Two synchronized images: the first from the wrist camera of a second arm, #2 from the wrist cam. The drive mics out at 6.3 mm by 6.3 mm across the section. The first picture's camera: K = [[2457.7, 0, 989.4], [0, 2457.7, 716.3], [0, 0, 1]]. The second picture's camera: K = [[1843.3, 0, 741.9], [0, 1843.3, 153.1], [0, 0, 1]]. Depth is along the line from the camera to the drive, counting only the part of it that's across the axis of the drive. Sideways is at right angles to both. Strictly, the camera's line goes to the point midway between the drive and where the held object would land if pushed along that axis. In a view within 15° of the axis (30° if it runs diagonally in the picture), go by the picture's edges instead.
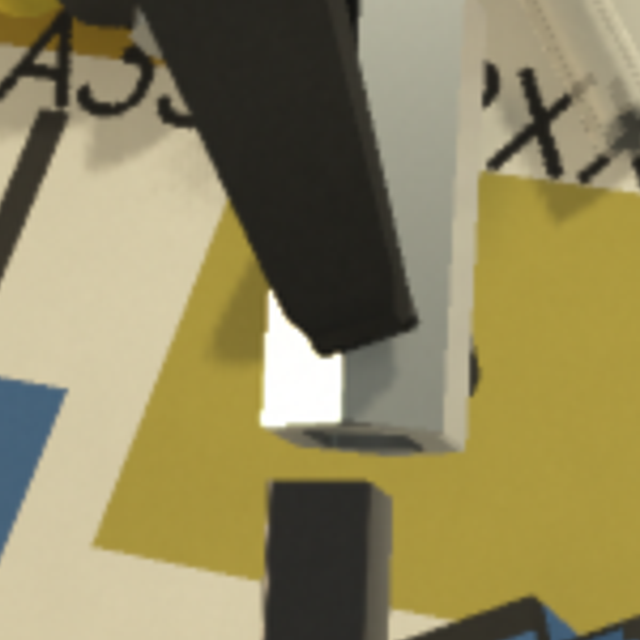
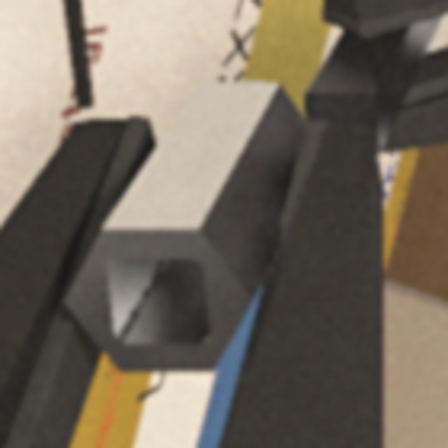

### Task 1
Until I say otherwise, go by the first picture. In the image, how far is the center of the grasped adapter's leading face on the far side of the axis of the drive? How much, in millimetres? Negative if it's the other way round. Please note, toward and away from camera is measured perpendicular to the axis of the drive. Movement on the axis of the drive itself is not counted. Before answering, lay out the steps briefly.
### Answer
The first picture: leading end at (366, 441), drive at (331, 490)
The second picture: leading end at (246, 143), drive at (341, 126)
Let g be the gap along the axis, d the offset away from the first picture's camera, and s the offset to the right in the first picture
s ≈ 2.0 mm
In the first picture it looks 3.3 mm out along the axis: 0.98 g - 0.18 d = 3.3
In the second picture it looks -6.4 mm across the axis (right is positive): -0.72 d - 0.69 s = -6.4
Solving: g = 4.6 mm, d = 7.0 mm
So: 7.0

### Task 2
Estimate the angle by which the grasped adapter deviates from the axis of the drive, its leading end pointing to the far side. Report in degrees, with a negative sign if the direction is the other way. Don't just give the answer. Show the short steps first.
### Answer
Leading end at (366, 441)
20 mm back along its center line: (381, 139)
If it were straight, that would be at (377, 143)
The difference has a component of 4.9 px to the near side
At about 4.79 px/mm, that's 4.9 / 4.79 = 1.0 mm
Its tail end leans asin(1.0 / 20) = 3° that way, so its leading end points to the far side
So: 3

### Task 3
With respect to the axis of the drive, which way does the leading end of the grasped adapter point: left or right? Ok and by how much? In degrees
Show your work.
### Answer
Leading end at (366, 441)
20 mm back along its center line: (381, 139)
If it were straight, that would be at (377, 143)
The difference has a component of 3.8 px right
At about 15.71 px/mm, that's 3.8 / 15.71 = 0.2 mm
Its tail end leans asin(0.2 / 20) = 1° that way, so its leading end points left
So: Left, 1°
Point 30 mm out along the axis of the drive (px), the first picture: (350, 22)
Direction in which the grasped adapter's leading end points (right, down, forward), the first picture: [-0.04, 1.00, -0.05]
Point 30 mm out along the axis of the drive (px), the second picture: (257, 286)
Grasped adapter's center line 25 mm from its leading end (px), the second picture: (174, 272)
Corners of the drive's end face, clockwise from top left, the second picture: (303, 91), (375, 93), (379, 159), (308, 157)
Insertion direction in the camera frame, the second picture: [0.01, -0.41, 0.91]
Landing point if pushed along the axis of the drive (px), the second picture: (259, 122)
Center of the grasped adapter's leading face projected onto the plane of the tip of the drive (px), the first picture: (363, 511)
